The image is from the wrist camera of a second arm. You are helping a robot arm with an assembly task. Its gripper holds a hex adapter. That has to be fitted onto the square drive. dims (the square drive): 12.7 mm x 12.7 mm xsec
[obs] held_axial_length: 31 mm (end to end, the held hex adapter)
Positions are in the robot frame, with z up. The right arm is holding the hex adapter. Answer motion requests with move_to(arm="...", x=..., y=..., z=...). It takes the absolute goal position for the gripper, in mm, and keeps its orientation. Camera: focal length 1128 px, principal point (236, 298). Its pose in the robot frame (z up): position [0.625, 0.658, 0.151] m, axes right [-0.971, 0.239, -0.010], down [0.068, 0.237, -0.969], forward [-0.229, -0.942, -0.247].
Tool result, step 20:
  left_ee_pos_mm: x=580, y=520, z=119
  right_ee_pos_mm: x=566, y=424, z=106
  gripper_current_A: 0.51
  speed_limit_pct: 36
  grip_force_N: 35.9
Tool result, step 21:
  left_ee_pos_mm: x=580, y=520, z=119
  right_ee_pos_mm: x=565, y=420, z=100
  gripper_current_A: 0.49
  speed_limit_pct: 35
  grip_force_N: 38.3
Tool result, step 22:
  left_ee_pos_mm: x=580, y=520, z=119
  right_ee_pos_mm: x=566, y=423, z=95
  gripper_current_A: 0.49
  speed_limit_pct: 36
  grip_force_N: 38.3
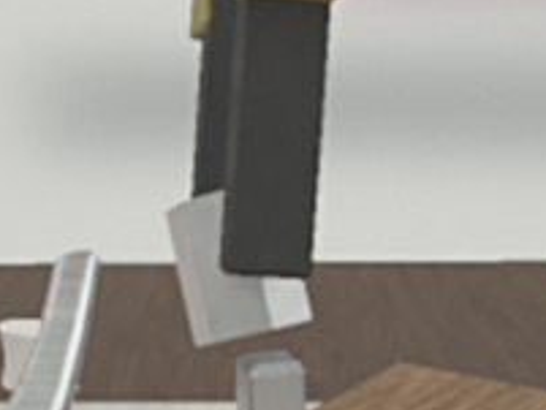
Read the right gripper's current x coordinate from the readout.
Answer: 566 mm

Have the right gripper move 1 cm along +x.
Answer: move_to(arm="right", x=576, y=423, z=95)
